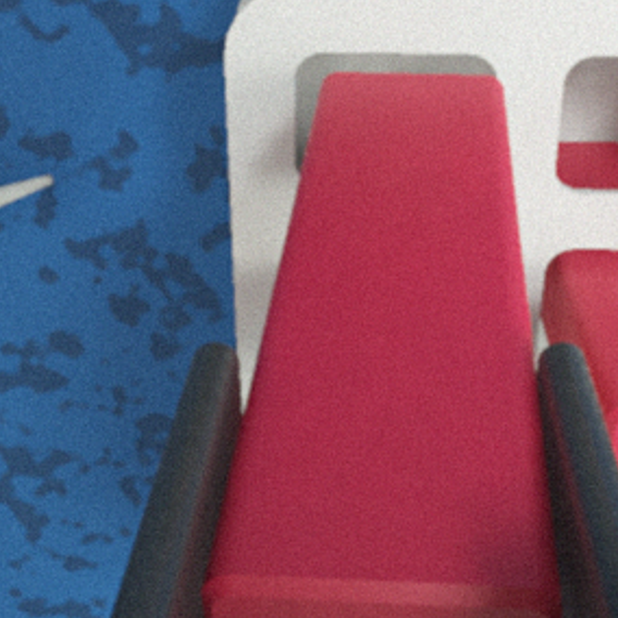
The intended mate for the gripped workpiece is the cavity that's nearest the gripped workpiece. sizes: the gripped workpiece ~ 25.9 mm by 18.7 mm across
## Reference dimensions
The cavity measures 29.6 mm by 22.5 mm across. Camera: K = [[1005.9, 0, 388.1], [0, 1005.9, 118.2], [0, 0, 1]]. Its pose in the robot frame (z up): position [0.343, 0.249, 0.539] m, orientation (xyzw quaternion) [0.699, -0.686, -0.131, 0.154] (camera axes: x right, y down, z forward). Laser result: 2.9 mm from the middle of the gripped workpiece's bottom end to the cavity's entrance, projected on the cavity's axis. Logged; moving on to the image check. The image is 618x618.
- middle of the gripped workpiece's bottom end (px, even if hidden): [412, 128]
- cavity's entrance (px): [394, 124]
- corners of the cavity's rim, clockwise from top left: [293, 51], [500, 54], [490, 193], [295, 191]
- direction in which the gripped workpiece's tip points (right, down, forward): [0.05, -0.48, 0.87]
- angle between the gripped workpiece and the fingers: 9°
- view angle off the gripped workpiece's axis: 30°
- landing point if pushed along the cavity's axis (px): [411, 120]
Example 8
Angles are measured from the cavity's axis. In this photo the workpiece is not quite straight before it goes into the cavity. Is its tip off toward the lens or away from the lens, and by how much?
Toward the lens, 5°
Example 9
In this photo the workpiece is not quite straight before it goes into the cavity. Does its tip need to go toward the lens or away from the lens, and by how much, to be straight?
Away from the lens, 5°
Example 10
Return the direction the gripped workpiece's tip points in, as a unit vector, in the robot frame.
[0.10, -0.07, -0.99]
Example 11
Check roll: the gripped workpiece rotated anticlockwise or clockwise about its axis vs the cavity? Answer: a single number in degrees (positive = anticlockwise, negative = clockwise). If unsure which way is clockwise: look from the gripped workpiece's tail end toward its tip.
1
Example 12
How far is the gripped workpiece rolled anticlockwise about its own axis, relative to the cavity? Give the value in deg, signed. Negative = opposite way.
1
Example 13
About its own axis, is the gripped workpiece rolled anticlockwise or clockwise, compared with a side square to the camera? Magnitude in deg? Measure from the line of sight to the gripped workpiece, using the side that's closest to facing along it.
anticlockwise, 2°
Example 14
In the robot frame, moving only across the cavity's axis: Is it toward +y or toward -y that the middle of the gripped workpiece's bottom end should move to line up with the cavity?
+y
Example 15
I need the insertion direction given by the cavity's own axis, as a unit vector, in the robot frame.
[0.00, 0.00, -1.00]
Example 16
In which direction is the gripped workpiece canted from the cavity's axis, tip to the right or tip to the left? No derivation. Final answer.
right
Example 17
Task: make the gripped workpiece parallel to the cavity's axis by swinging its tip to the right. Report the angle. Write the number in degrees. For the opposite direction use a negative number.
-5
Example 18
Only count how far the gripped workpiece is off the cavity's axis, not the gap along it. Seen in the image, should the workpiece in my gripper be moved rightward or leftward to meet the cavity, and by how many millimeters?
Leftward, 2 mm
